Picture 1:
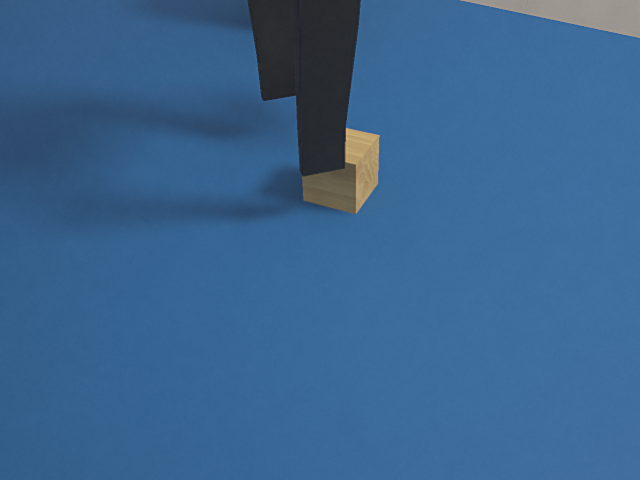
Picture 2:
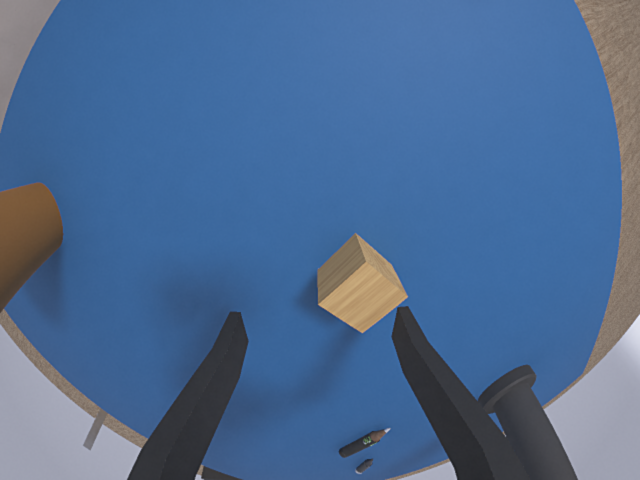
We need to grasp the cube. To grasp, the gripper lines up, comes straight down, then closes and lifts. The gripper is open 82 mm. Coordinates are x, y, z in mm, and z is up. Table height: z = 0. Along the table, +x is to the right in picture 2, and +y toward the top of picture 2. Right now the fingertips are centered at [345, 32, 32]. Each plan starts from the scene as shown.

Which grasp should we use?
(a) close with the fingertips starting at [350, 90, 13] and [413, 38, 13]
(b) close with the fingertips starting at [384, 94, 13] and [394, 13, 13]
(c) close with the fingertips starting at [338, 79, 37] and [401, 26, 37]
(a)

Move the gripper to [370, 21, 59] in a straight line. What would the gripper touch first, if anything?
Nothing

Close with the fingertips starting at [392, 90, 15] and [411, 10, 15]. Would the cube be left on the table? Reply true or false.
true

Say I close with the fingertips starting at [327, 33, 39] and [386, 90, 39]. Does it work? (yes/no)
no

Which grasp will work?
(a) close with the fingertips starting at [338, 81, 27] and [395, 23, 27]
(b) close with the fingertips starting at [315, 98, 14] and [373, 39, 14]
(a)

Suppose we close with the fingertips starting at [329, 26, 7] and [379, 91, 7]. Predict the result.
It's held firmly, and lifts cleanly.

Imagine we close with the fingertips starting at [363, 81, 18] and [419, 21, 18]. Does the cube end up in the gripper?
Yes.

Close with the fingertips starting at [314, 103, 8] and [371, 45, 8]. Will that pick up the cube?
No

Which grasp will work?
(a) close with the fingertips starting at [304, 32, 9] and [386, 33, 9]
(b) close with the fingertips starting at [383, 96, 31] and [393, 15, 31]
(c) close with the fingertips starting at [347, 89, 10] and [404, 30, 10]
(c)
